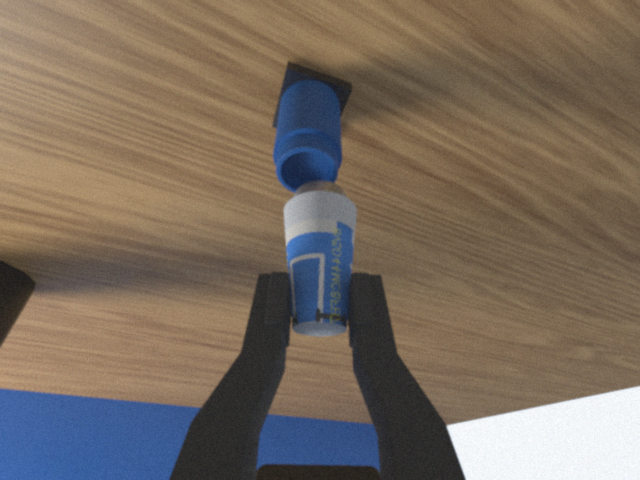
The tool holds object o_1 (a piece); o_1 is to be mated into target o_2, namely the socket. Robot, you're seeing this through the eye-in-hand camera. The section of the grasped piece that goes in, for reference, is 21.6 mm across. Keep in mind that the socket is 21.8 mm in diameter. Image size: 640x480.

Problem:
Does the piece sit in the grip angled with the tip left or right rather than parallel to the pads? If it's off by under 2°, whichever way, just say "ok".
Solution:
ok
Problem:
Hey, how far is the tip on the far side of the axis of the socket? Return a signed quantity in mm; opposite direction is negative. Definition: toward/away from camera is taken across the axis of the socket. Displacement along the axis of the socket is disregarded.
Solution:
6.6
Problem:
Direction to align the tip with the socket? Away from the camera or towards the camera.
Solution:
Towards
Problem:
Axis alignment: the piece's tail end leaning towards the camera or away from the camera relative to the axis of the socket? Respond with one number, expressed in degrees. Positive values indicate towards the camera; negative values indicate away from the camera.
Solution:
-8
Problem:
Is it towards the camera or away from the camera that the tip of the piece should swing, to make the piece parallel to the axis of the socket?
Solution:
Away
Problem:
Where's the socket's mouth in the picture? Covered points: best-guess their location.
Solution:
[307, 173]
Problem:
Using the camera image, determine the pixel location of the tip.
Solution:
[320, 196]
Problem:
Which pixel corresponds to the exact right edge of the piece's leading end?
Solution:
[344, 196]
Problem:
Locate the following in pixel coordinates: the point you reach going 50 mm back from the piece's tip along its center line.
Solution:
[319, 314]
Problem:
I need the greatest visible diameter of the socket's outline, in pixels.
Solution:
53 px
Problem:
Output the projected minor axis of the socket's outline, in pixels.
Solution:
41 px
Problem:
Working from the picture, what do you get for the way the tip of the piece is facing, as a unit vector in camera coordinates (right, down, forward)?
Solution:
[0.00, -0.87, 0.49]
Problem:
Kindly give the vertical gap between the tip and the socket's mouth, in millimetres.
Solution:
6.3 mm
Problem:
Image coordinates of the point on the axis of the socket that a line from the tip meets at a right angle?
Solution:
[306, 184]
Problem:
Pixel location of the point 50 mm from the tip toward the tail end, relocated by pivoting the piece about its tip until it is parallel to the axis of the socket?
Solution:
[319, 306]
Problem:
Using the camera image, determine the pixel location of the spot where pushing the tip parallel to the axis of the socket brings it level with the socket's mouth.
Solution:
[320, 185]
